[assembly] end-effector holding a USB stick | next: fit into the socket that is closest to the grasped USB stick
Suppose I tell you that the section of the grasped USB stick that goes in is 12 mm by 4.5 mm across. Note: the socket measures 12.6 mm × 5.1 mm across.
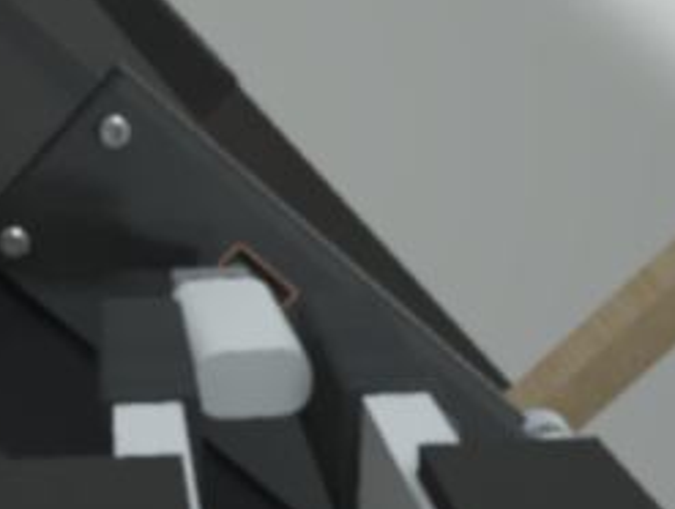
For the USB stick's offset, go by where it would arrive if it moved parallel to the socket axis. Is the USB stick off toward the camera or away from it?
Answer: toward
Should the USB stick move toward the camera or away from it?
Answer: away
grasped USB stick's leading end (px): (208, 281)
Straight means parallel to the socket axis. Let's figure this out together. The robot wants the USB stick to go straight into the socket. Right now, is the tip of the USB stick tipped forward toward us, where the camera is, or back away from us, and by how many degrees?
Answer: Back away from us, 3 degrees.
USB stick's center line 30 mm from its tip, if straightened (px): (210, 369)
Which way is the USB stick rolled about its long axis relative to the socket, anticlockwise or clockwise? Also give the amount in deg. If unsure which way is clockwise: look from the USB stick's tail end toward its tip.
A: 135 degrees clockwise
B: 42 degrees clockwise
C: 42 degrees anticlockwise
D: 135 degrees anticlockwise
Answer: C
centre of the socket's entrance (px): (257, 279)
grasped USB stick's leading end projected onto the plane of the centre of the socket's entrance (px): (208, 264)
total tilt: 9 degrees
